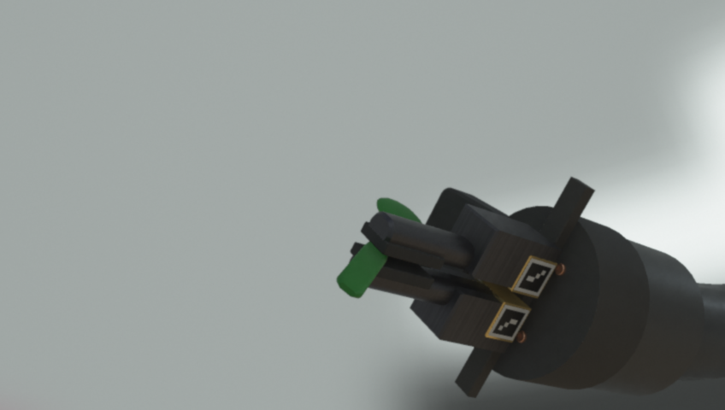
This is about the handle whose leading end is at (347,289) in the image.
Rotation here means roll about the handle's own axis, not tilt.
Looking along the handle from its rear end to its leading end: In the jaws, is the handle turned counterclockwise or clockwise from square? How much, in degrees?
11° counterclockwise
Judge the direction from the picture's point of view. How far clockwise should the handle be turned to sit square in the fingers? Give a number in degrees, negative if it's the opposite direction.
-11
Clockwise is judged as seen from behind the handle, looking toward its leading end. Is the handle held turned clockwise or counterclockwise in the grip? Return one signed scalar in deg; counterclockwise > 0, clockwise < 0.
11
